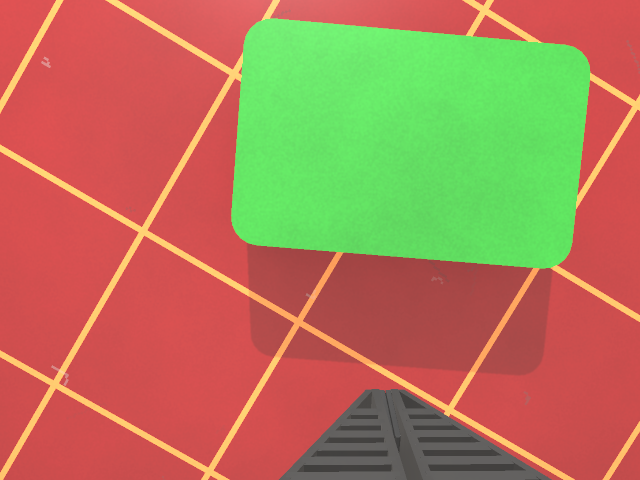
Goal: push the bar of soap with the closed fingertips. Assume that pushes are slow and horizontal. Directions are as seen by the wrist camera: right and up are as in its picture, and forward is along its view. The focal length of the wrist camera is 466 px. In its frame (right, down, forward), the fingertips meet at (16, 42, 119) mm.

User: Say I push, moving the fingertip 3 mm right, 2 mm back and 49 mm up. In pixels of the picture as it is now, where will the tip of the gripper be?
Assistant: (398, 212)

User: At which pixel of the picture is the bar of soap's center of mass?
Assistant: (400, 152)

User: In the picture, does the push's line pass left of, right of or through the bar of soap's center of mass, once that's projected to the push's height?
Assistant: Through it

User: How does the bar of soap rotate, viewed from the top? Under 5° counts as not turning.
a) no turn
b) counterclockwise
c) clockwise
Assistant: a
